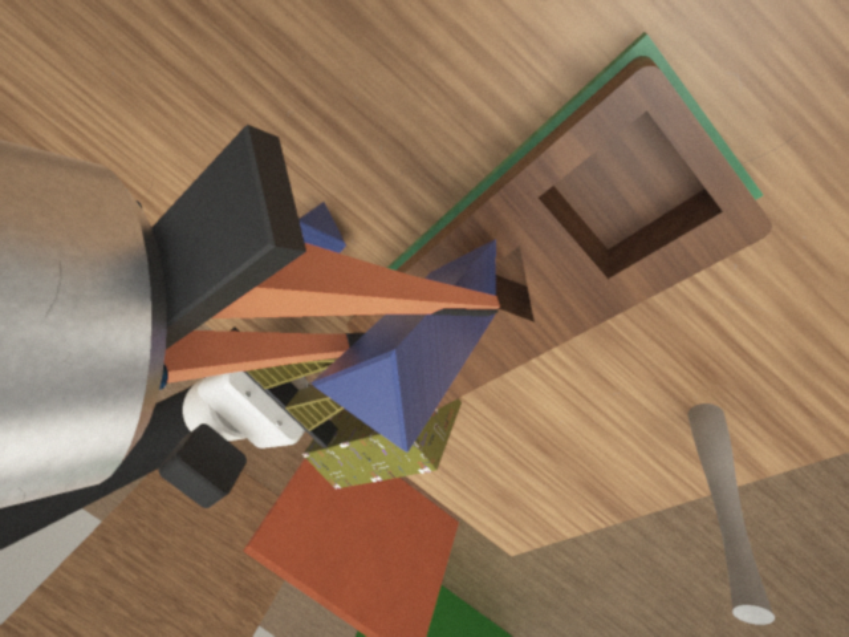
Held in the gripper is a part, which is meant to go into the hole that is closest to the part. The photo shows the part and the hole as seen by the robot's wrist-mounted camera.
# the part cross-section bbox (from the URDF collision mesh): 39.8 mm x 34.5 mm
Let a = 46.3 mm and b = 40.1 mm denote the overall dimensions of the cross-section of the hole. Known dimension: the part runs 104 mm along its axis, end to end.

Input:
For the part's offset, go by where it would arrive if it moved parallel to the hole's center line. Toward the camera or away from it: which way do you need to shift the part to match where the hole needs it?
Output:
Away
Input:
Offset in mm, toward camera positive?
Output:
9.6 mm
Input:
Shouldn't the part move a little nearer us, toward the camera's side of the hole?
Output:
No
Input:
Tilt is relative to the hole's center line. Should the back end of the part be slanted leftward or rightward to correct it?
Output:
It should be slanted rightward.
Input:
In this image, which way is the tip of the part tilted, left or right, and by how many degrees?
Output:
Right, 7 degrees
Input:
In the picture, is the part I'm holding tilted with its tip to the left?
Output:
No
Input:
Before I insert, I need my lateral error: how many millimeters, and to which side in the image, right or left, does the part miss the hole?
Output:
16.1 mm, left
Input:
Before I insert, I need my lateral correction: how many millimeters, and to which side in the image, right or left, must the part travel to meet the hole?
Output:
16.1 mm, right
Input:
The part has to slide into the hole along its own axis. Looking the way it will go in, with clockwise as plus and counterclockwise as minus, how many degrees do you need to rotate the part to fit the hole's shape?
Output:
-10°
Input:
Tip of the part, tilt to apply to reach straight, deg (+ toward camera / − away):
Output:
4°
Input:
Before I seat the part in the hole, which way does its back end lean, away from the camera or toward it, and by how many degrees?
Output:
Toward the camera, by 4 degrees.
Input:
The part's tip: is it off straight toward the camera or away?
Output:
Away, by 4°.
